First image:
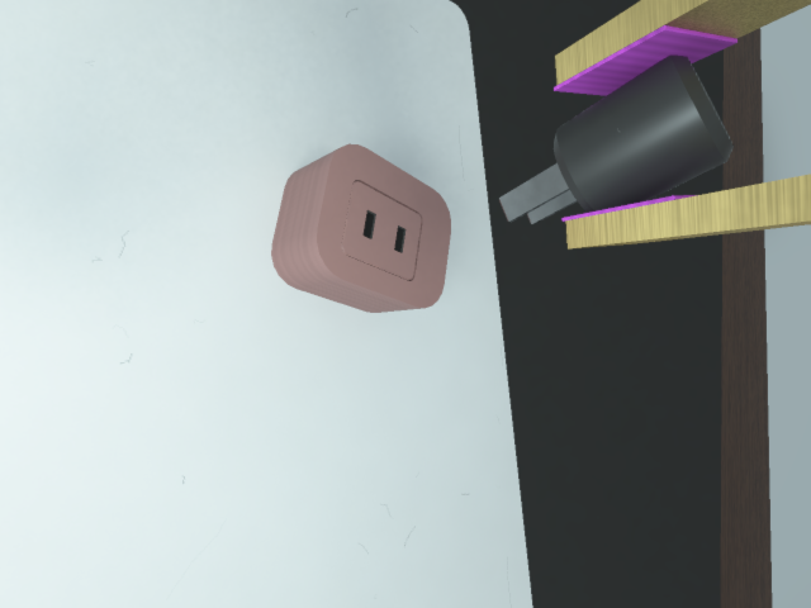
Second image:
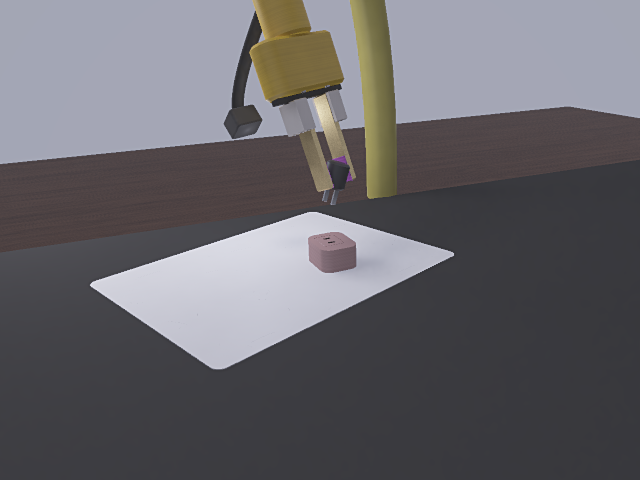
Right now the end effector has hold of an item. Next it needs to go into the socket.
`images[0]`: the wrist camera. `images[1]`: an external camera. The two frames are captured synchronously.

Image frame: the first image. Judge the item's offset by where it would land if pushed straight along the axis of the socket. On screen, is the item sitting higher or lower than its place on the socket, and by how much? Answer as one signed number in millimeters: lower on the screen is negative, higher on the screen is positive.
-3.9 mm

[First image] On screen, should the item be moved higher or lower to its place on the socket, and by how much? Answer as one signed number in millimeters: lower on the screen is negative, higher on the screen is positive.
+3.9 mm

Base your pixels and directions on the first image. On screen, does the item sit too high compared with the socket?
No

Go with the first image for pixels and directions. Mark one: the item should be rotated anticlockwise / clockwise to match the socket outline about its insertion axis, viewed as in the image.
clockwise

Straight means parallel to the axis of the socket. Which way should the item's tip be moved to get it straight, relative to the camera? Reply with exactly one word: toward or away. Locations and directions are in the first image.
away

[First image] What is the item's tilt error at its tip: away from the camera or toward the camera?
The tip is off by 10° toward the camera.

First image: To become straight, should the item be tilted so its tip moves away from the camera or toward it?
It should be tilted so its tip moves away from the camera.

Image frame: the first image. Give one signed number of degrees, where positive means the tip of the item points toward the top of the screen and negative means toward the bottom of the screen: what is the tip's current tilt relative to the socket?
-15

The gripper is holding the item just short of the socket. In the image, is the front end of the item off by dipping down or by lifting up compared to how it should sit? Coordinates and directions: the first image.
down

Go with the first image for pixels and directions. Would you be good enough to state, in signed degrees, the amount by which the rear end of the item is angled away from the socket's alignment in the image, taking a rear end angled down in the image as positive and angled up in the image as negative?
-15°

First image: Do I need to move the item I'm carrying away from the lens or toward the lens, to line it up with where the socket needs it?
I need to move it toward the lens.

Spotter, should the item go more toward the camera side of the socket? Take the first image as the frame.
Yes

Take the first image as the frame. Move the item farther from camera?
No
